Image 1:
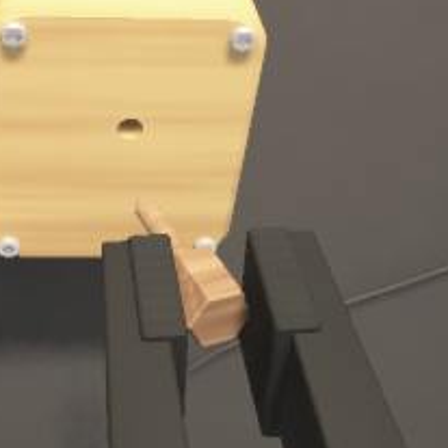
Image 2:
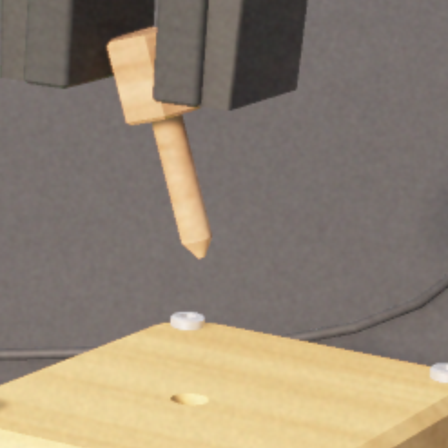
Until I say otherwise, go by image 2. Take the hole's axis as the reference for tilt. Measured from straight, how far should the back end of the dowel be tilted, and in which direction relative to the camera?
3.2°, toward the camera

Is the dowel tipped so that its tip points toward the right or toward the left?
Its tip points toward the right.

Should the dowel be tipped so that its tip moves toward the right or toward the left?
Its tip should move toward the left.

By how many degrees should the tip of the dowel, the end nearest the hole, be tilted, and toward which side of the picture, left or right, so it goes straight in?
17.7° to the left
